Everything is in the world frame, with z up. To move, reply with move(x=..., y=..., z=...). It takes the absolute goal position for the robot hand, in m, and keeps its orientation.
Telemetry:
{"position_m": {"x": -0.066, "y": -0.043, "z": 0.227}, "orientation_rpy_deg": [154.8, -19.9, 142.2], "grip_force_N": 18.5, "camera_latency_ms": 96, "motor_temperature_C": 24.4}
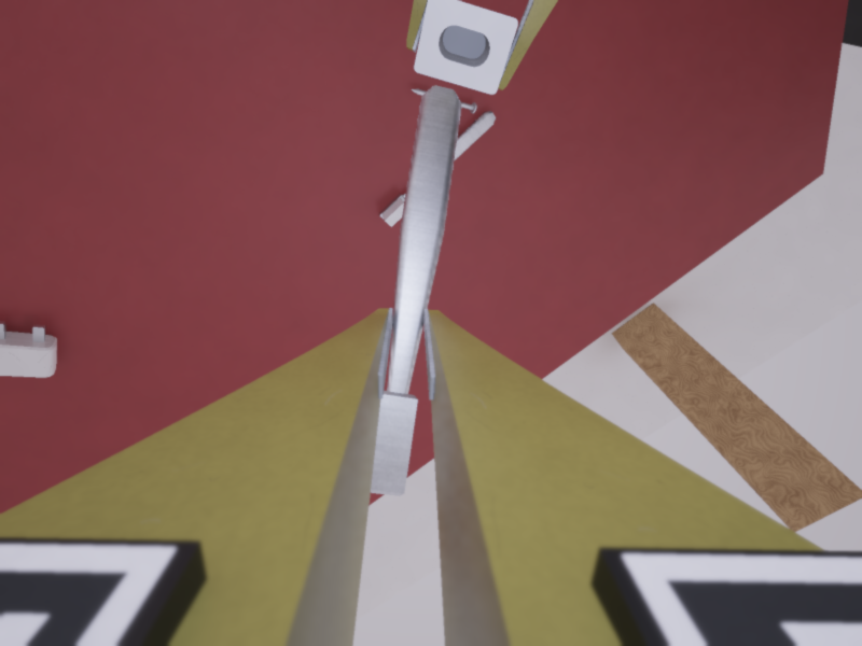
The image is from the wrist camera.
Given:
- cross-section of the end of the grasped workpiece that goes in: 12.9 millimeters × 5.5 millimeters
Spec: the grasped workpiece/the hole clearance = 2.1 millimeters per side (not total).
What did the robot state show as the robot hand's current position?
{"x": -0.066, "y": -0.043, "z": 0.227}
